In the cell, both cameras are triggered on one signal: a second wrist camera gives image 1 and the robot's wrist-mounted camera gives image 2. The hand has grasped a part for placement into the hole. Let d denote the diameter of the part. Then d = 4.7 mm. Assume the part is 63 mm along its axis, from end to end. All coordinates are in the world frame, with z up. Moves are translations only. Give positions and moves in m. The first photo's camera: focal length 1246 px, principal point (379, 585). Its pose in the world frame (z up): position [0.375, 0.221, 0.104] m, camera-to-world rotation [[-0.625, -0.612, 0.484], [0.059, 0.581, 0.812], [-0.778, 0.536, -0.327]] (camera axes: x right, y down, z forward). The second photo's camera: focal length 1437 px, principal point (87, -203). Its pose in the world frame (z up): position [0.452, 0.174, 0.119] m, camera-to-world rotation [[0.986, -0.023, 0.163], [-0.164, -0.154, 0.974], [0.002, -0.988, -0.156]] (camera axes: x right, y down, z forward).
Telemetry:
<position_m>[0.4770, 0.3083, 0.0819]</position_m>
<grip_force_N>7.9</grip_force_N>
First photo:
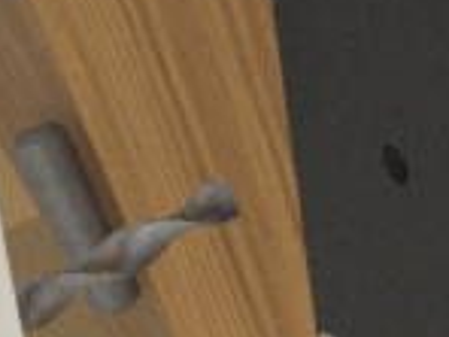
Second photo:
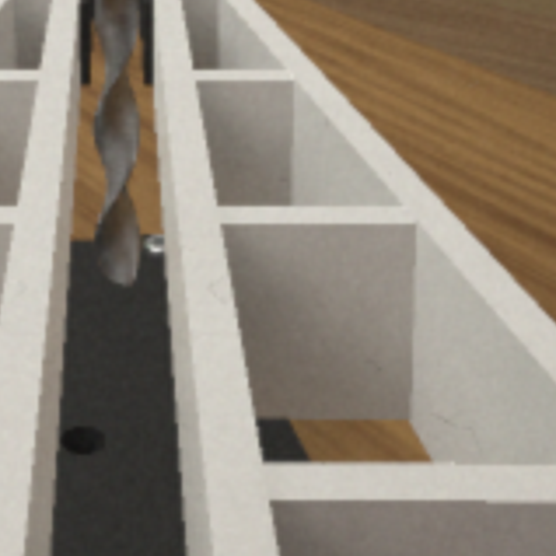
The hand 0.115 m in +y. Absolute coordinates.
[0.4770, 0.4233, 0.0819]
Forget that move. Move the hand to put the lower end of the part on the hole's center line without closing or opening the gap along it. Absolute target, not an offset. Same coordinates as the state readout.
[0.4744, 0.3133, 0.0819]
